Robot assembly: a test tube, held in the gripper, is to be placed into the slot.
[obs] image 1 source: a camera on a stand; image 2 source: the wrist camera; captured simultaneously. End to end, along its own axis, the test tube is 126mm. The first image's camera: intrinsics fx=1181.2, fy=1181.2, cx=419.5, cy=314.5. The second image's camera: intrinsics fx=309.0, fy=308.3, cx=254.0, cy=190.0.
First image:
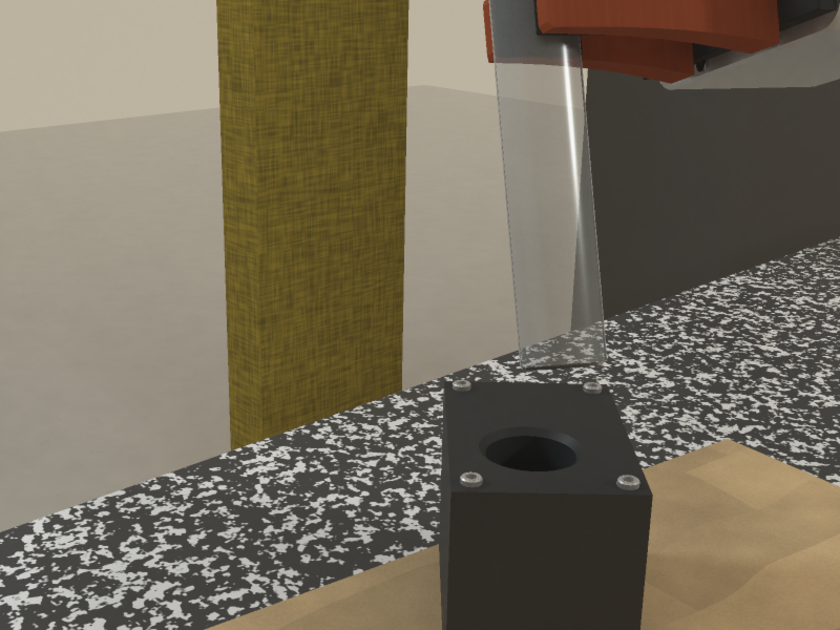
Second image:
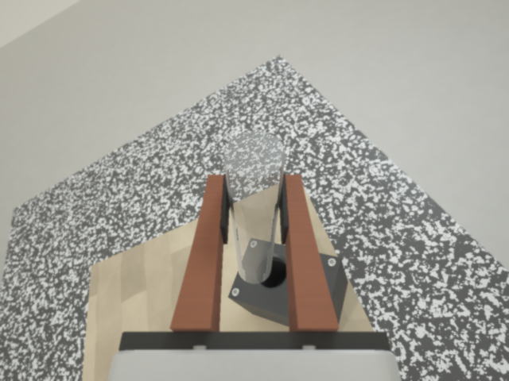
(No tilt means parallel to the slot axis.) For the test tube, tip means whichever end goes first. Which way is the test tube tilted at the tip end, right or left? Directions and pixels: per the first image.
Right
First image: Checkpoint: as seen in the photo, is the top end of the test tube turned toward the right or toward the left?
left
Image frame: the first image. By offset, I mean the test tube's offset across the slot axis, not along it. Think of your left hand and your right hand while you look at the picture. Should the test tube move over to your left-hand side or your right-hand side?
It should move over to the left-hand side.
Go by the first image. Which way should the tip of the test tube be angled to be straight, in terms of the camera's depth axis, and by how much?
Away from the camera, 17.2°
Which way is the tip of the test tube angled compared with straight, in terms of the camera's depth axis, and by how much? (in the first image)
Toward the camera, 17.2°
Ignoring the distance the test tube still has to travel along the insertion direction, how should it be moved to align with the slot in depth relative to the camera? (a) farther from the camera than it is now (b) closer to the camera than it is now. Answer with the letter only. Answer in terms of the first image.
a
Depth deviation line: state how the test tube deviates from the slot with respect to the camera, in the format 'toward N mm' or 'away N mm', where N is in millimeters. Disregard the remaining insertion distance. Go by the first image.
toward 1 mm
